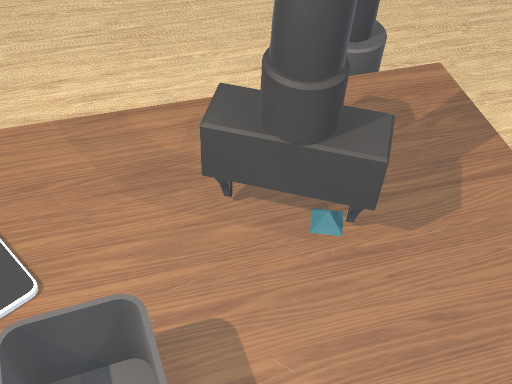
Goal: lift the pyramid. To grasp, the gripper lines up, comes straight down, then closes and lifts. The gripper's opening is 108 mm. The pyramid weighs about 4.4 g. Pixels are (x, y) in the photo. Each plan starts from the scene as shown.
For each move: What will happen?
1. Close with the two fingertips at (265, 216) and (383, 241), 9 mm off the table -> The fingers miss it, and close on air.
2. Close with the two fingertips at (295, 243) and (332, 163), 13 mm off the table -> The fingers miss it, and close on air.
